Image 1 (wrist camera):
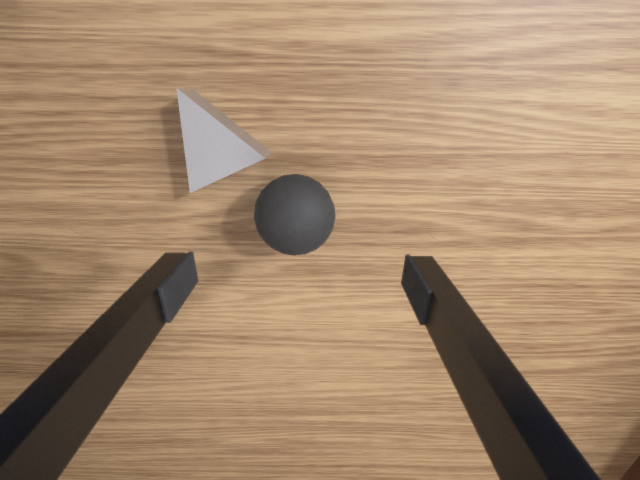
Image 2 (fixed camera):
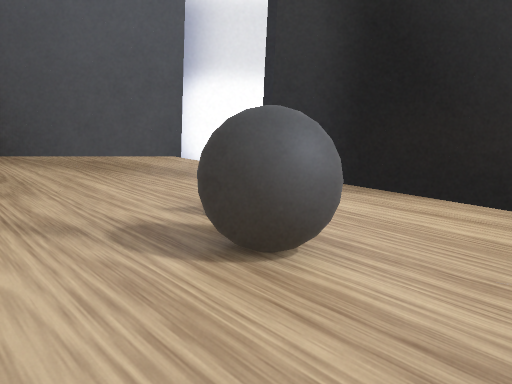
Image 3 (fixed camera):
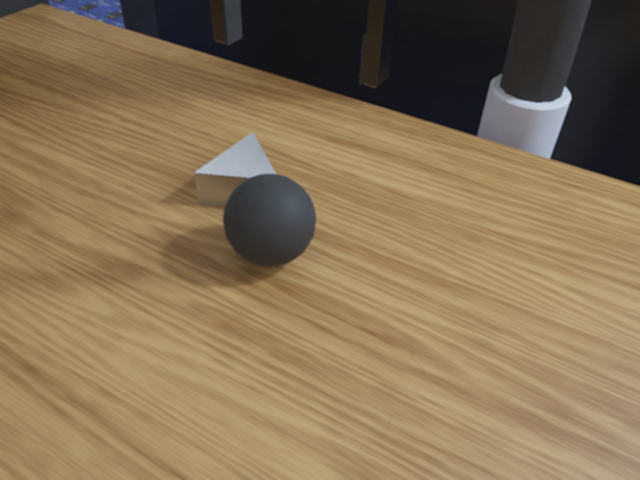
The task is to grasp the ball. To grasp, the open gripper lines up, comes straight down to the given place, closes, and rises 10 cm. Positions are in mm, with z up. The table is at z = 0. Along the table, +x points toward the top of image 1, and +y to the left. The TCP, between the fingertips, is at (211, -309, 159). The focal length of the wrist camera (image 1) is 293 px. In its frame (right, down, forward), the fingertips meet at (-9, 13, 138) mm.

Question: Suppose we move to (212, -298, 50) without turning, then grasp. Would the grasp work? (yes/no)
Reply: no

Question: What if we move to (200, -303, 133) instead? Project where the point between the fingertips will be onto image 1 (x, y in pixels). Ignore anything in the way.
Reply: (291, 260)

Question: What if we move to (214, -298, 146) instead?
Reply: (279, 248)

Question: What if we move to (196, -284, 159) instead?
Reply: (248, 293)

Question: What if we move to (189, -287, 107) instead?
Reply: (270, 256)

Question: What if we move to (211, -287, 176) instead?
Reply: (245, 288)

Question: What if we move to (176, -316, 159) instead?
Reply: (315, 325)

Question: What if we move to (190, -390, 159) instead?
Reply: (461, 303)

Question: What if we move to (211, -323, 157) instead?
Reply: (328, 265)
